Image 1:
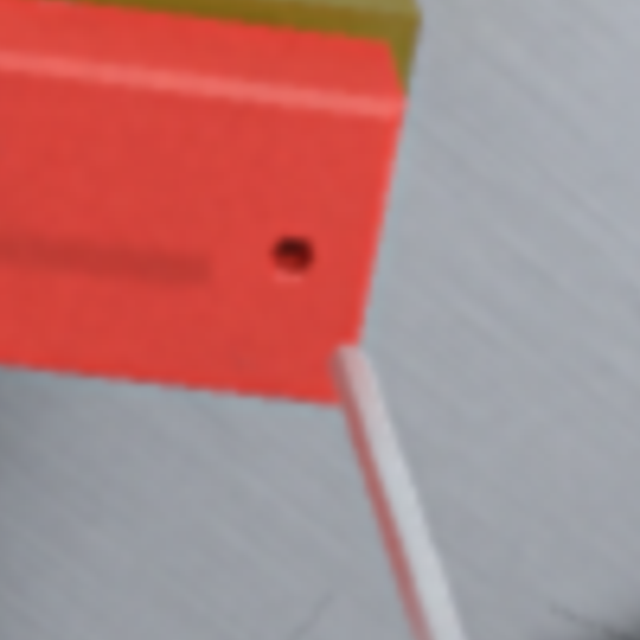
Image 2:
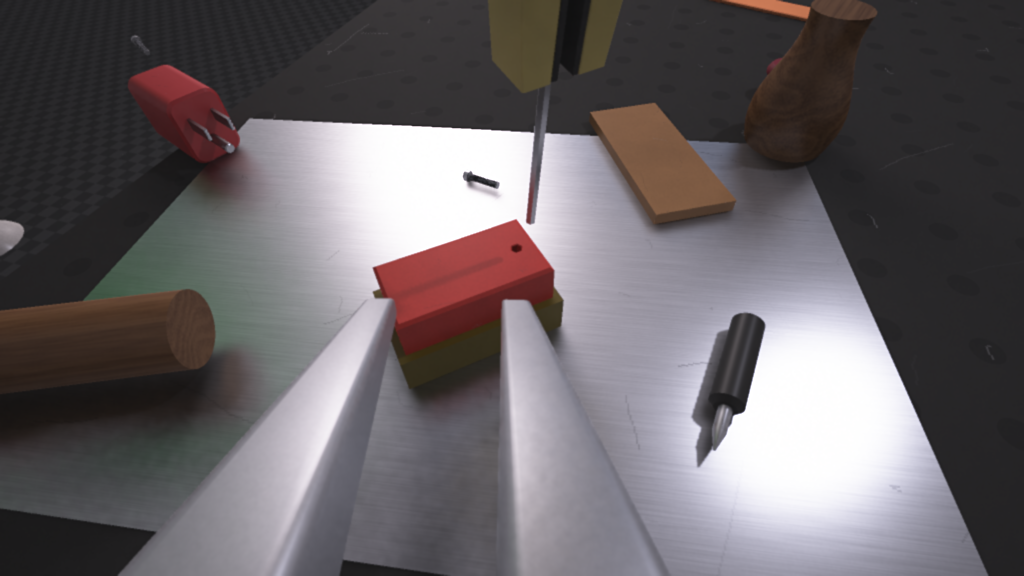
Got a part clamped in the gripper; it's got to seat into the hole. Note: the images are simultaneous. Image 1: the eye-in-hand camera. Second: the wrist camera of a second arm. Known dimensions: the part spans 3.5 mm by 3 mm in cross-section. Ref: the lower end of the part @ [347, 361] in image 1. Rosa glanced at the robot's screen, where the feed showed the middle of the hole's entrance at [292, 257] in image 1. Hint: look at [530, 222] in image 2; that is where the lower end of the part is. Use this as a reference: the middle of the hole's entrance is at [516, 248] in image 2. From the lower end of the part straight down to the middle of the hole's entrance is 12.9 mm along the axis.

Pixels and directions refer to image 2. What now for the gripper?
Tilt the part's tail end 4 degrees left, pivoting on its tip. Roll it 5 degrees clockwise, as seen from its tail end. Shift the part 4.8 mm left and 0.7 mm away from the camera. Then guide it straight in.
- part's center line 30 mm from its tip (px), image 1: [417, 574]
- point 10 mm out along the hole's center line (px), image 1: [301, 309]
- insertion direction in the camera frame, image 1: [0.01, -0.34, 0.94]
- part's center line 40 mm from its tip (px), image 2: [542, 110]
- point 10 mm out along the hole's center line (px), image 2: [515, 227]
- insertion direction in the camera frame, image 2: [0.02, 0.65, 0.76]
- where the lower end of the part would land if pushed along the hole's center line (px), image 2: [530, 249]
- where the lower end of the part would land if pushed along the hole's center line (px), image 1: [332, 291]
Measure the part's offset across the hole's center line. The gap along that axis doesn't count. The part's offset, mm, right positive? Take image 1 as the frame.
2.9 mm
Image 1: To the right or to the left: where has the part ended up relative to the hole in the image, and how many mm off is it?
To the right, 2.9 mm
